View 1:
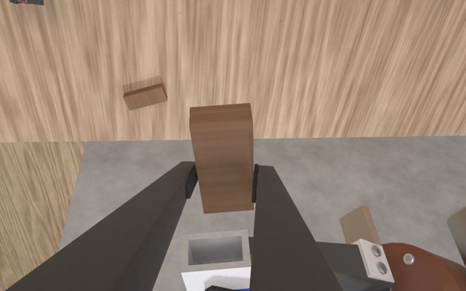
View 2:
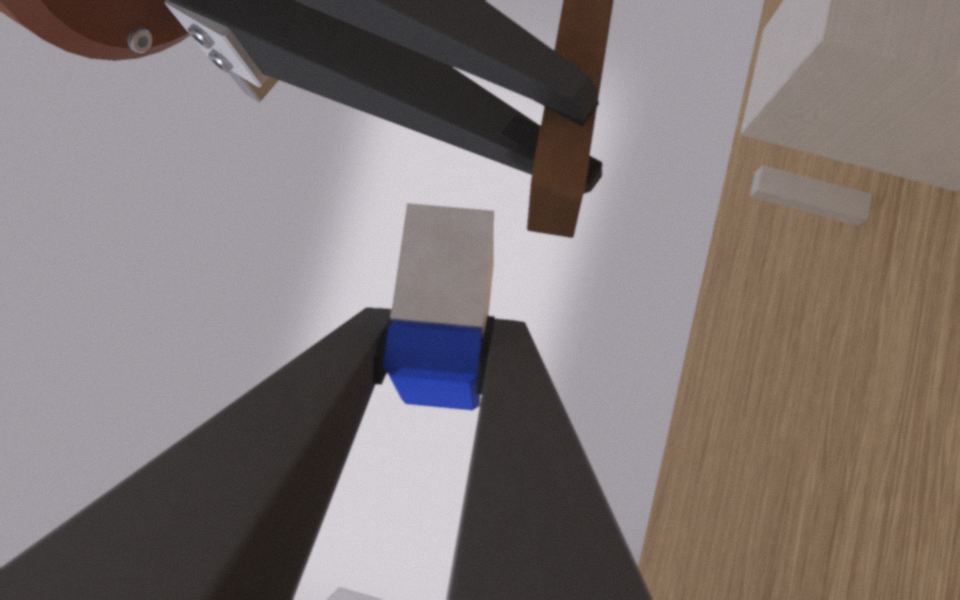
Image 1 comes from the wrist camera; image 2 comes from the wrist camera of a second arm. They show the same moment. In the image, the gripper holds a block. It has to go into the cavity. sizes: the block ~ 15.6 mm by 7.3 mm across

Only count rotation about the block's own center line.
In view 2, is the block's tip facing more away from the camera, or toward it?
Toward
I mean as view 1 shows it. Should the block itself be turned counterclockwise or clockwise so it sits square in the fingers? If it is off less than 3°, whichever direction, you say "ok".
Clockwise
